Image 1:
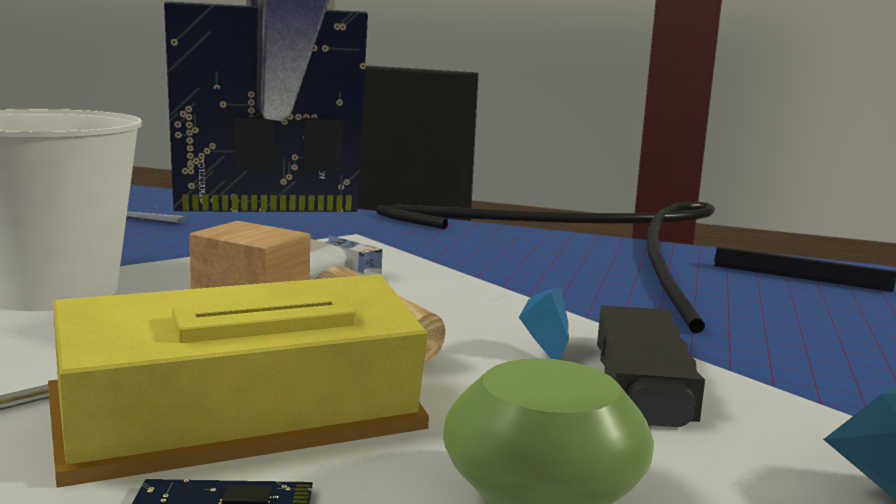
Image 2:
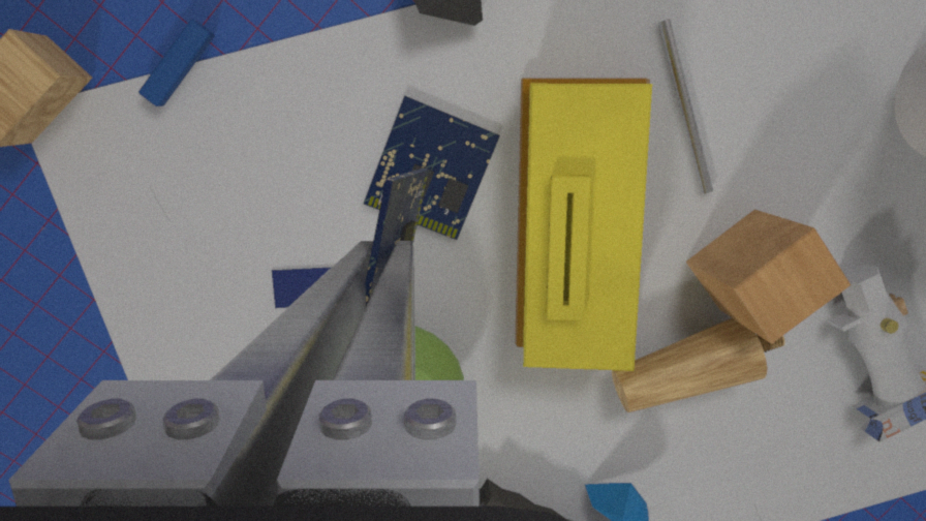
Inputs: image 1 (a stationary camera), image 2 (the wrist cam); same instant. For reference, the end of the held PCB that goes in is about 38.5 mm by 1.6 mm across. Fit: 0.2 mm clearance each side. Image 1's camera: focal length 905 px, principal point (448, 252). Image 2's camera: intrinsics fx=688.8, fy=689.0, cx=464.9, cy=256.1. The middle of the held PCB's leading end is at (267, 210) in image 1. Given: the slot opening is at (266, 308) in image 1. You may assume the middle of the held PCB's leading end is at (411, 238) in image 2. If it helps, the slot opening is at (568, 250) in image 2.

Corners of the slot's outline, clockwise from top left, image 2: (567, 192), (573, 192), (568, 305), (562, 305)
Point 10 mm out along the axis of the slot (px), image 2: (570, 256)
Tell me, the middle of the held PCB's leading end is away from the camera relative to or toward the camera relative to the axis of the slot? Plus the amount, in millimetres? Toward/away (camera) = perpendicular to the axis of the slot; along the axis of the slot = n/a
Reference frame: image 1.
Toward, 47 mm
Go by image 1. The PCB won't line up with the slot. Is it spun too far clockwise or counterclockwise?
It's spun 12° too far clockwise.
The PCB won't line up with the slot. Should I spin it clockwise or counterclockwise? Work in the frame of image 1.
Spin it 12° counterclockwise.
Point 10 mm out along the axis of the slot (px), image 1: (267, 277)
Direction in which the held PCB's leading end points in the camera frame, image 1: [-0.09, 0.89, 0.45]
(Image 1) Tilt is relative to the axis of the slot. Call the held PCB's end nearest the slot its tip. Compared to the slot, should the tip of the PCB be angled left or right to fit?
Left.
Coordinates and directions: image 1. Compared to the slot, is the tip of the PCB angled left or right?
Right.
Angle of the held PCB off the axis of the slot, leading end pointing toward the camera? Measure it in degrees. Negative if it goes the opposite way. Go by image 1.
-3
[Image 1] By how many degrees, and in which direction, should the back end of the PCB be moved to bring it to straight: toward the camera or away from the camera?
3°, away from the camera
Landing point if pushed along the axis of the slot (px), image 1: (259, 403)
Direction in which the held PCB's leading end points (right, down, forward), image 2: [0.12, -0.18, 0.98]
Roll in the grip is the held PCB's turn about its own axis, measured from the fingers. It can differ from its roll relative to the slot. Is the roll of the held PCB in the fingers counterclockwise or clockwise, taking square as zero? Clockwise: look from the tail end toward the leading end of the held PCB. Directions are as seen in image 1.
Clockwise
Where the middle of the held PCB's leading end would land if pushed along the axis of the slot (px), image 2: (434, 210)
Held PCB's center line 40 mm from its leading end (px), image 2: (374, 267)
